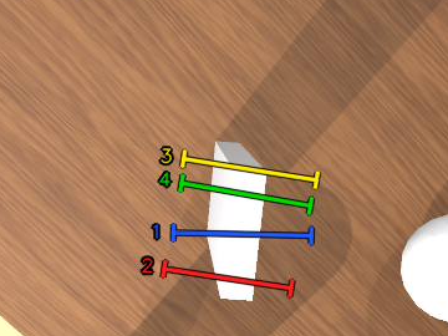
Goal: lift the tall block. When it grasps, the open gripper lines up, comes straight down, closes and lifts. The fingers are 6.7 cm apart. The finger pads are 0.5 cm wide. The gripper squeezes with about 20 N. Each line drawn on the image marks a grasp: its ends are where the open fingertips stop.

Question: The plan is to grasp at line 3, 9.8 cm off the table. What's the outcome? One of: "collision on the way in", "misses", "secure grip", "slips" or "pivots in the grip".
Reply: secure grip
